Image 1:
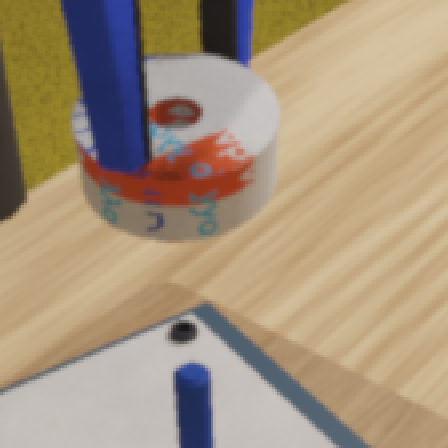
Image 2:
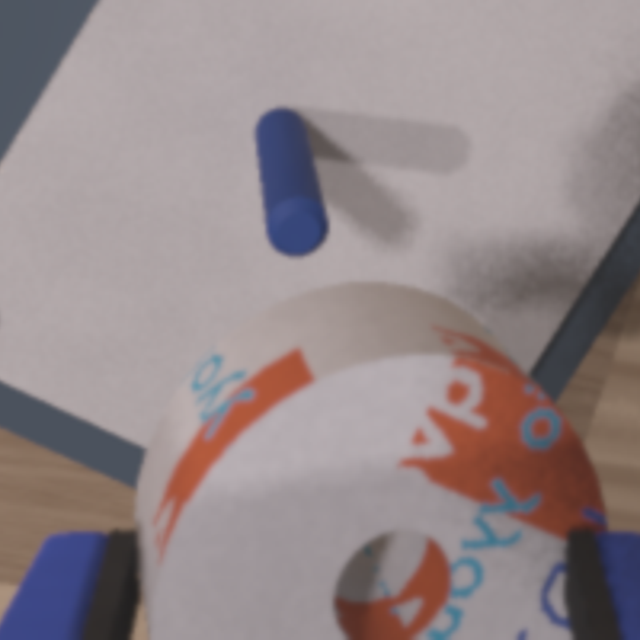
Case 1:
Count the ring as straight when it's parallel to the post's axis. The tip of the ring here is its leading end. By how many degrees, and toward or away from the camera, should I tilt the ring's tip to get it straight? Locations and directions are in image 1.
10 degrees, toward the camera.
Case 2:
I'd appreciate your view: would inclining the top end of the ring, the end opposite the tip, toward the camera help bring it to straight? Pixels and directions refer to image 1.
No
